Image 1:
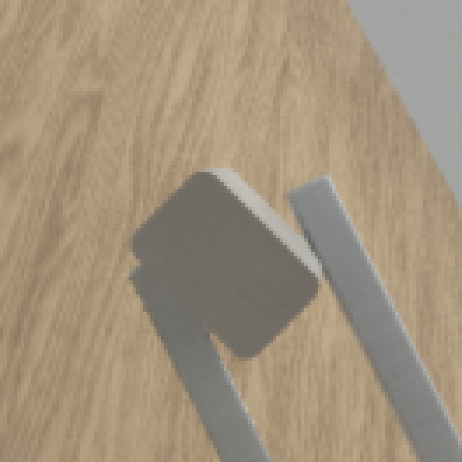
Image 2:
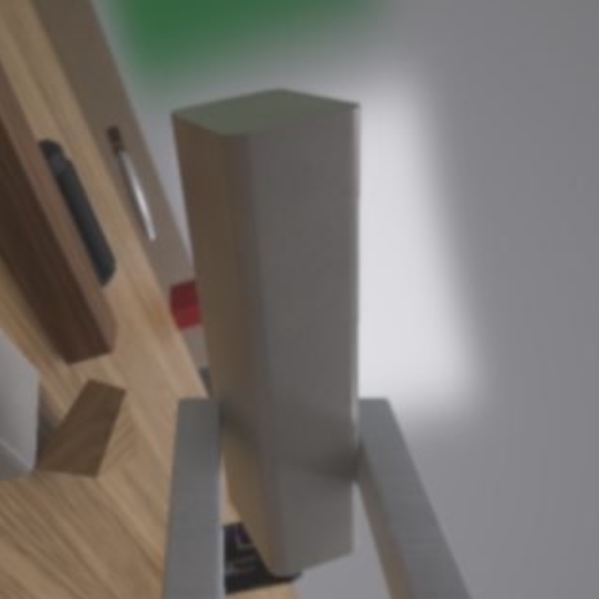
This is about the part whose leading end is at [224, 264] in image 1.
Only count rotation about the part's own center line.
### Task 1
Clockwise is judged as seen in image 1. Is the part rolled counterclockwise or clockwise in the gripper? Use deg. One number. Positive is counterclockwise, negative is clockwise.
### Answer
+19

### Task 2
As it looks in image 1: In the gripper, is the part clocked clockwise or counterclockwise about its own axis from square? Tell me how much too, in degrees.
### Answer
counterclockwise, 19°

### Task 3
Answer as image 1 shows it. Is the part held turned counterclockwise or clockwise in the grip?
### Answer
counterclockwise

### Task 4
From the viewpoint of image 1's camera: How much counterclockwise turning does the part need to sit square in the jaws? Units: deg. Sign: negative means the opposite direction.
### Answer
-19

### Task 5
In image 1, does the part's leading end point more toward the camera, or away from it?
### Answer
toward
